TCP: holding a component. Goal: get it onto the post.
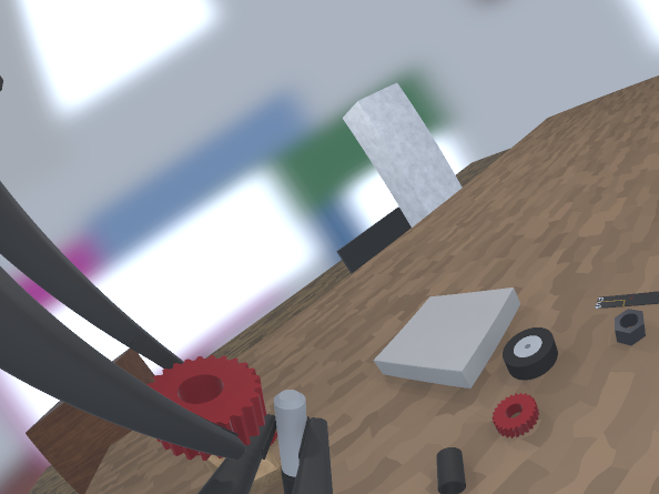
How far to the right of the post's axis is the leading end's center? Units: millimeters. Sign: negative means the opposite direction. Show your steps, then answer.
Leading end at (208, 417), post at (289, 395)
Gap along the axis ≈ 6.5 mm
Pushed straight on, it lands at (212, 432)
Its miss has a component of 81.5 px to the left
Scale that way ≈ 3.02 px/mm
Offset = 81.5 / 3.02 = 27.0 mm
Final answer: -27.0
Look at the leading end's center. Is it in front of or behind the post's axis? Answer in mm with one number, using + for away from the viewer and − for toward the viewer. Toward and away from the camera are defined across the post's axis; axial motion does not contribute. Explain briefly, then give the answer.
Leading end at (208, 417), post at (289, 395)
Gap along the axis ≈ 6.5 mm
Pushed straight on, it lands at (212, 432)
Its miss has a component of 28.2 px toward the viewer
Scale that way ≈ 1.9 px/mm
Offset = 28.2 / 1.9 = 14.8 mm
Final answer: -14.8
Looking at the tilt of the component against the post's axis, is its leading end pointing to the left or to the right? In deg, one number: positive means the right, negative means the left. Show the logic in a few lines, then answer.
Leading end at (208, 417)
10 mm back along its center line: (201, 391)
If it were straight, that would be at (202, 390)
The difference has a component of 1.7 px to the left
At about 3.41 px/mm, that's 1.7 / 3.41 = 0.5 mm
Its tail end leans asin(0.5 / 10) = 3° that way, so its leading end points to the right
Final answer: 3
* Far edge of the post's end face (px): (287, 389)
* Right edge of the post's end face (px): (299, 394)
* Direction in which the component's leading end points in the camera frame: [0.05, 0.96, 0.28]
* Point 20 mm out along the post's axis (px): (285, 346)
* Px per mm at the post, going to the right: 2.8
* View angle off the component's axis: 49°
